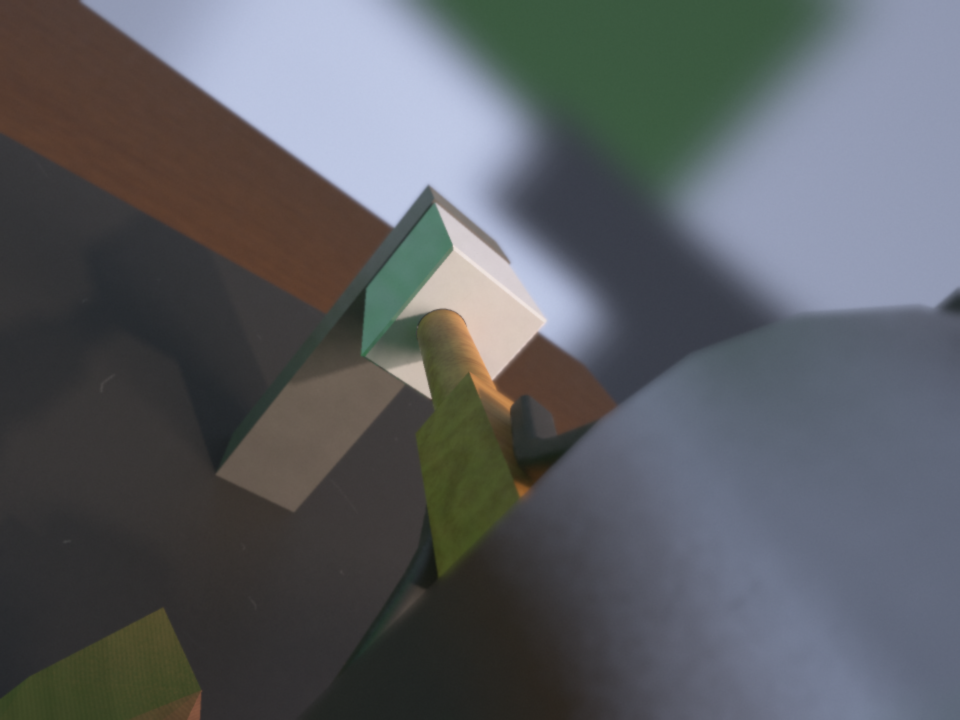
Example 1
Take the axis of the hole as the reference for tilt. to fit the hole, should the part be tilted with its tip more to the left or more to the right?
right

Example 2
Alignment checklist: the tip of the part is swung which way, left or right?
left

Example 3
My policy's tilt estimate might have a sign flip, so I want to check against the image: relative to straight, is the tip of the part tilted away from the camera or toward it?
The tip is tilted away from the camera.
